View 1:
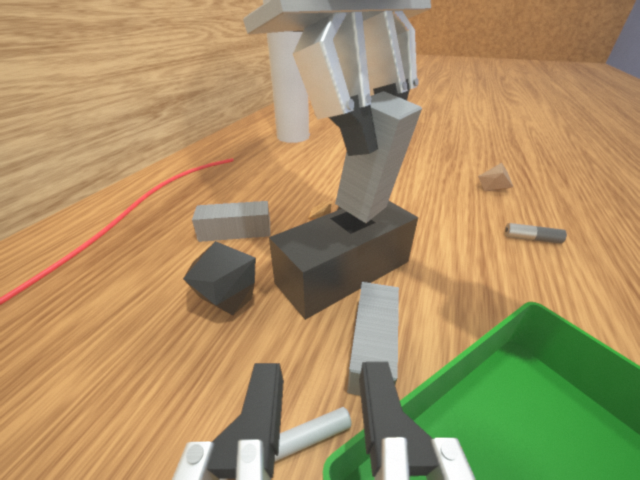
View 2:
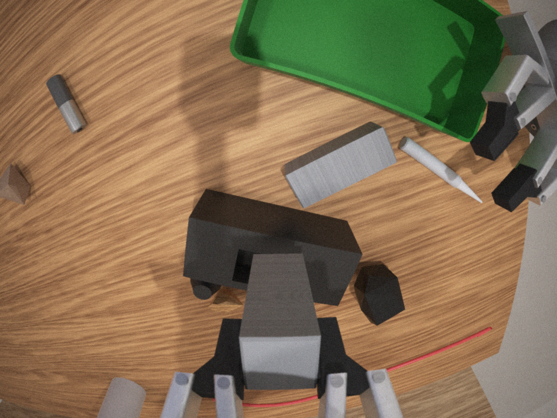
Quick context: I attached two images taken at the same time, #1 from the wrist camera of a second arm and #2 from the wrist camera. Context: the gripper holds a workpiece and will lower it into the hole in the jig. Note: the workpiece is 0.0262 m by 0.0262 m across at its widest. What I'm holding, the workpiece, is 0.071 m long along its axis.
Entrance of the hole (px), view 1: x=352, y=220
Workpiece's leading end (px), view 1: x=360, y=206
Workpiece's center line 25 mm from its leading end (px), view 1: x=369, y=176
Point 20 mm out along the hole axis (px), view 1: x=354, y=198
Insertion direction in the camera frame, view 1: [0.00, 0.80, 0.61]
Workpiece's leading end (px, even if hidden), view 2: x=278, y=275
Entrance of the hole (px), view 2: x=254, y=269
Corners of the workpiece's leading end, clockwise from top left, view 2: x=255, y=255, x=300, y=254, x=299, y=293, x=257, y=294
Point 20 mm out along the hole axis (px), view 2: x=252, y=289
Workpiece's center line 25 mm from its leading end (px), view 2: x=278, y=298
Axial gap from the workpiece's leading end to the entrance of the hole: 26 mm
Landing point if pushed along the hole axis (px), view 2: x=278, y=249
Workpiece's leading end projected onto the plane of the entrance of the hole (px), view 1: x=357, y=236

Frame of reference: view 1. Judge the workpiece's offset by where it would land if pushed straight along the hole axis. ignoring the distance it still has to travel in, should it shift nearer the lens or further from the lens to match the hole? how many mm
further from the lens, 21 mm

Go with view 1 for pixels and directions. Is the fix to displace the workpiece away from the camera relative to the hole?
Yes

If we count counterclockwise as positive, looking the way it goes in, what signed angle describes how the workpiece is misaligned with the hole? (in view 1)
15°

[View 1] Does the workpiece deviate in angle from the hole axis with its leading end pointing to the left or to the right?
Left

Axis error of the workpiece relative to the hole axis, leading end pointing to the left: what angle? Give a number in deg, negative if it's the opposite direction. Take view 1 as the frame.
9

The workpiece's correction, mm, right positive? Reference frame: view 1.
-5 mm

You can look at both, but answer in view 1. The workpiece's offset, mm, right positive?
5 mm

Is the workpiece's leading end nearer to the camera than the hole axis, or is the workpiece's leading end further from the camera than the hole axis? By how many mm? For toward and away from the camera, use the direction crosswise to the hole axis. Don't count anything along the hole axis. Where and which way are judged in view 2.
Nearer, 17 mm
